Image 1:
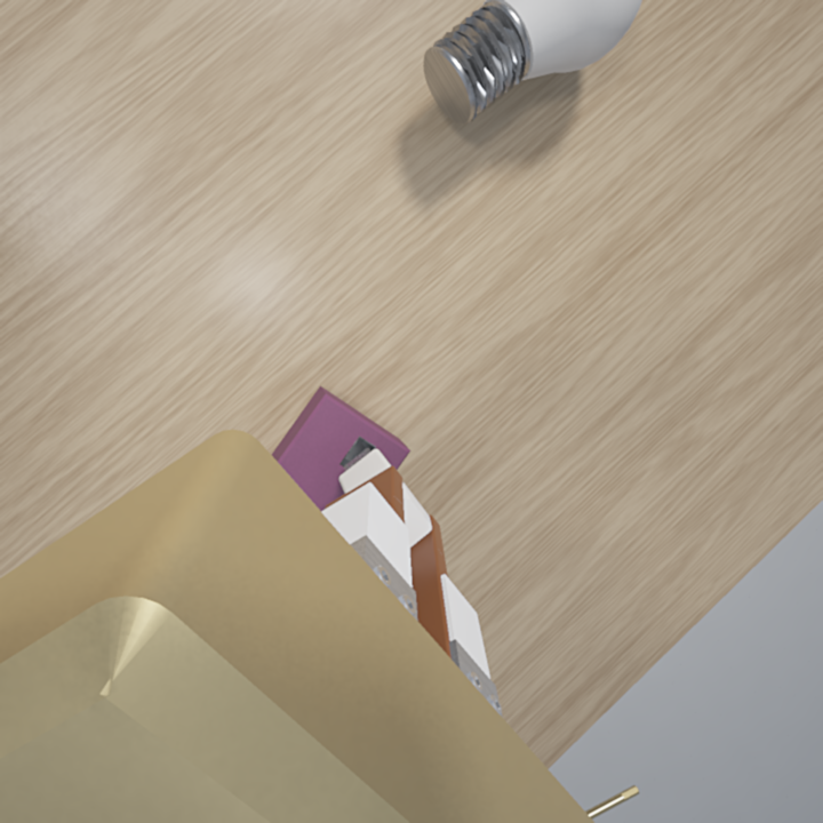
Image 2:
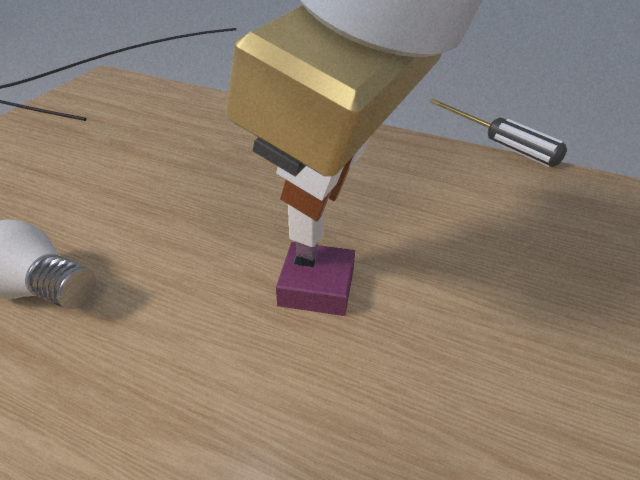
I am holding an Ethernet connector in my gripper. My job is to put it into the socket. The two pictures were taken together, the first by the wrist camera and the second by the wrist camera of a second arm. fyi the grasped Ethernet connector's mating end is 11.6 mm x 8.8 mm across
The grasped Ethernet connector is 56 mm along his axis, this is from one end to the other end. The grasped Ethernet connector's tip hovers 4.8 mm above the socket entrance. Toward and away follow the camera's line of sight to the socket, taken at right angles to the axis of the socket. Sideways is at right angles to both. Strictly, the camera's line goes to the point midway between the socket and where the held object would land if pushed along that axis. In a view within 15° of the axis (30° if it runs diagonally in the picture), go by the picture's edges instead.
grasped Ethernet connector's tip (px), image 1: [360, 463]
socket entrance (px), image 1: [357, 455]
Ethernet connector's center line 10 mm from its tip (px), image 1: [366, 472]
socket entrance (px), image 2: [304, 261]
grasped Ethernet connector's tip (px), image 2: [307, 254]
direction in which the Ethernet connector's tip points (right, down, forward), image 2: [-0.01, 0.74, 0.67]
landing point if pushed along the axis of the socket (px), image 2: [307, 260]
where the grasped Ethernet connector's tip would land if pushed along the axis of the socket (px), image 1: [358, 459]
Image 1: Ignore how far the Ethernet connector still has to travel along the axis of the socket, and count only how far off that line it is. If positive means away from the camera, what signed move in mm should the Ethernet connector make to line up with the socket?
-1.5 mm
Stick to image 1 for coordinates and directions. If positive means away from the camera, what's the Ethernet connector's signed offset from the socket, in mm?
+1.5 mm
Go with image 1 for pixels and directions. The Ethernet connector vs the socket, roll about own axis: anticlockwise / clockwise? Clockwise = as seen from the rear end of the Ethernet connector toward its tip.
clockwise
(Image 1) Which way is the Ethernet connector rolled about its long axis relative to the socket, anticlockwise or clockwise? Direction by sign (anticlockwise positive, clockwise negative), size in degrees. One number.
-18
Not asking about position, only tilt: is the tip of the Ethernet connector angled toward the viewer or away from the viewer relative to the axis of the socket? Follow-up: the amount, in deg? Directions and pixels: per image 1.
0°
